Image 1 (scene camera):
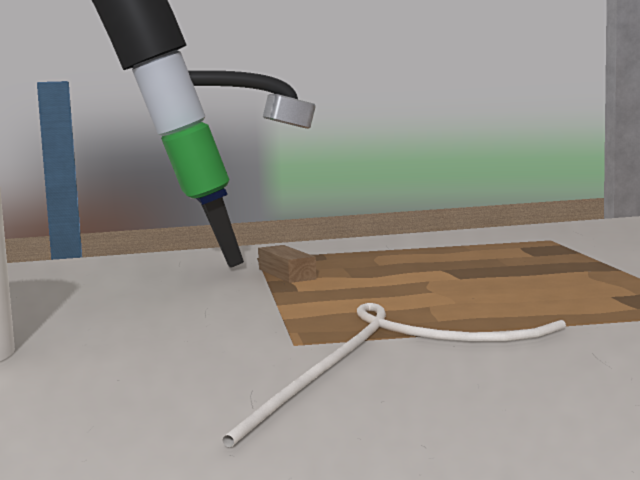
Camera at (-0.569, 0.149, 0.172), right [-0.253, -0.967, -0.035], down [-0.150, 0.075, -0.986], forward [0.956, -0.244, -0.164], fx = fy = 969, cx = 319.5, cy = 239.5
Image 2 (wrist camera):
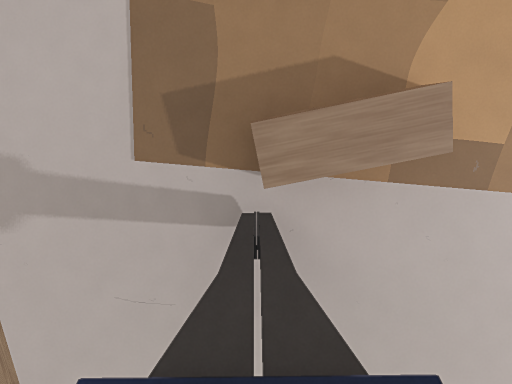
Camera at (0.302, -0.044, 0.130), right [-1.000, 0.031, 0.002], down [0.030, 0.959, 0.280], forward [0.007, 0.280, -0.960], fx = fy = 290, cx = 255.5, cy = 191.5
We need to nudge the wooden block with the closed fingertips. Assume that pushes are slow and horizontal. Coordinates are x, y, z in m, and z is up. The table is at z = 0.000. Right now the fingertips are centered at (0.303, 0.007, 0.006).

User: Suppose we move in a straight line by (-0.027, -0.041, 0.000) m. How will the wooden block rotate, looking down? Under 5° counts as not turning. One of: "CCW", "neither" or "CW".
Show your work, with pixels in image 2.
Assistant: The push goes from (256, 223) to (317, 129).
In image 2, it goes mostly up.
The center of mass is at (345, 135).
The push's line passes left of the center of mass.
Pushing up, left of the center of mass, turns it clockwise.
Answer: CW

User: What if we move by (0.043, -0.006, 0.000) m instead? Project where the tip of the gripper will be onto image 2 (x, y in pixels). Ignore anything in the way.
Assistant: (161, 214)

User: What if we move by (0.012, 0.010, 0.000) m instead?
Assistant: (231, 243)
